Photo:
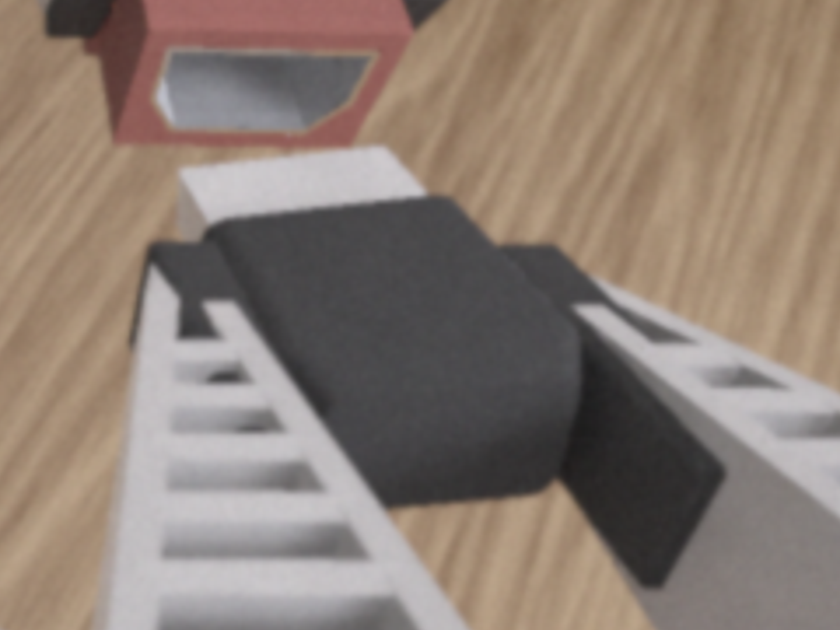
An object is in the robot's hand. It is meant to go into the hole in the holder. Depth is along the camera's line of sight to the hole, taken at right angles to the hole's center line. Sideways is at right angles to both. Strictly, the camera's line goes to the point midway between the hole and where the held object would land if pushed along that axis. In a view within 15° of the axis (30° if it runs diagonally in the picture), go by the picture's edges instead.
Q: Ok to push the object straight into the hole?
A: Not yet. Tilt the object's tail end 11° left and 19° away from the camera, pivoting on its leading end. Roll it 8° clockwise, as seen from its tail end. Move the object 1.0 mm right and 4.1 mm towards the camera. Then guide it straight in.

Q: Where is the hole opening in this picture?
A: (255, 92)

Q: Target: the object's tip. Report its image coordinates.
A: (275, 204)

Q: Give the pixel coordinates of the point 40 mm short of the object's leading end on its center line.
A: (414, 409)

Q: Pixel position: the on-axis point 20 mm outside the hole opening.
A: (287, 215)

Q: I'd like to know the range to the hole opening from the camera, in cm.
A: 16.5 cm

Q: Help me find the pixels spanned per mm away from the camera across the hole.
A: 5.2

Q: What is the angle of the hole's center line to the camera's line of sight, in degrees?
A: 49°

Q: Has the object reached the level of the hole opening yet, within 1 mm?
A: no

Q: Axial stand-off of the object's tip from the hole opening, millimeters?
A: 14.8 mm

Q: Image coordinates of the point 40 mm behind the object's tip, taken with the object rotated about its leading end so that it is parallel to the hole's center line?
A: (353, 504)

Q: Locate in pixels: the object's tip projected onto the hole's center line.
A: (278, 182)

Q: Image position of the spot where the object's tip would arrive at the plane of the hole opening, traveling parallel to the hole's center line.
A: (252, 115)

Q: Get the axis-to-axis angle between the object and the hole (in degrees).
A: 22°
